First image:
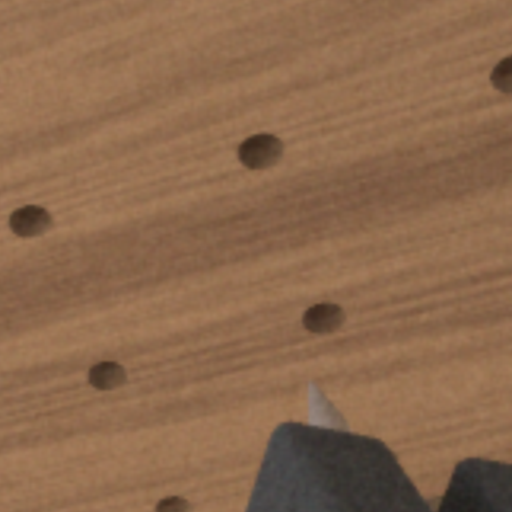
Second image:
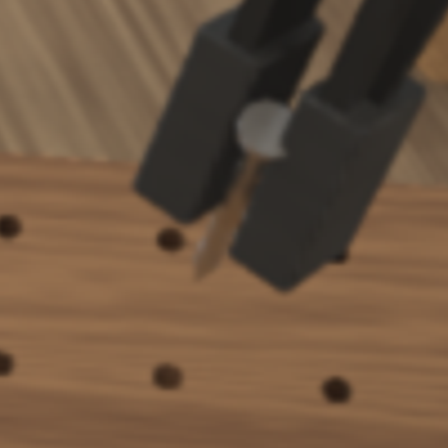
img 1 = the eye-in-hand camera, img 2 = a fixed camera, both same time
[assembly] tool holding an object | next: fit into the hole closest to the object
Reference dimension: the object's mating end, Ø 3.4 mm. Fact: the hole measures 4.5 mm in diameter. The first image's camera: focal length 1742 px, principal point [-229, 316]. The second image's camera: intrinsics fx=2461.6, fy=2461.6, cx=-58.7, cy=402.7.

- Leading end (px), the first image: [312, 383]
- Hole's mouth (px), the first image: [260, 151]
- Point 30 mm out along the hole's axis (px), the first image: [299, 372]
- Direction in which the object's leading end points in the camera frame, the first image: [-0.04, -0.71, 0.70]
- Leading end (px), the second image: [196, 280]
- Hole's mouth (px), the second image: [167, 377]
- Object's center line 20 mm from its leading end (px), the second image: [235, 201]
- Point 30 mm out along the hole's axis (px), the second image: [195, 252]
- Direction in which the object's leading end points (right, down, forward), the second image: [-0.14, 0.44, 0.89]
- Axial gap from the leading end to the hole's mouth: 28.4 mm
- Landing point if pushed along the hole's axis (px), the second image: [170, 397]
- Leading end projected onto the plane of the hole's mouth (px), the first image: [274, 175]

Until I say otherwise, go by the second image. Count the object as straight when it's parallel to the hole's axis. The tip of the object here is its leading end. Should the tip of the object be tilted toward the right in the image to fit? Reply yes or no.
yes

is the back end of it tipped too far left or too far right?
right

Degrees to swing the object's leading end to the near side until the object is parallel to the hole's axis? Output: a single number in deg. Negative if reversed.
+4.3

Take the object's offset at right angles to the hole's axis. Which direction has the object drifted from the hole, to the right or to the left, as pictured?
It has drifted to the right.

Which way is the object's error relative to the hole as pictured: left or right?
Right

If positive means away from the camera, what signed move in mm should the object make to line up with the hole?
+3.2 mm

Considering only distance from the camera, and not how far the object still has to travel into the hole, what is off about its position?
It is too close to the camera

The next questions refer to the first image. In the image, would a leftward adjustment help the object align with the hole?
Yes
